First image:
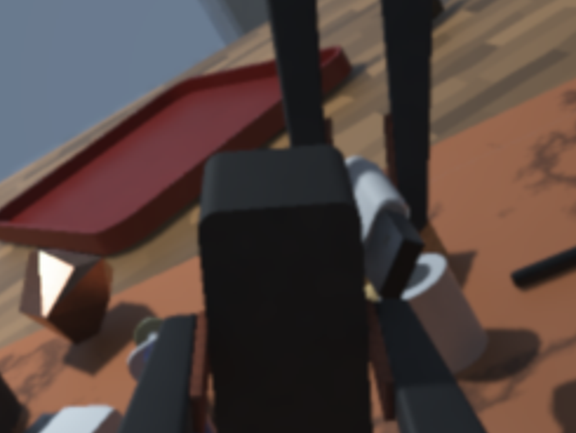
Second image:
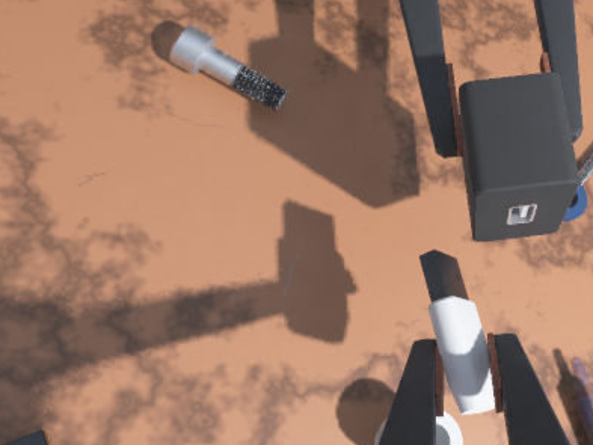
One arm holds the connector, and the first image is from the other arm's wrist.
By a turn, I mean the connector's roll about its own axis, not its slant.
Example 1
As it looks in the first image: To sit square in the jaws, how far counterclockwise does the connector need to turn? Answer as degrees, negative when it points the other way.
25
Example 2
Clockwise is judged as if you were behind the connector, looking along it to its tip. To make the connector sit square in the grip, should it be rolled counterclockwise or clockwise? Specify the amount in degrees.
25 deg clockwise
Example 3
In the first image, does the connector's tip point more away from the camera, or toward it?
toward
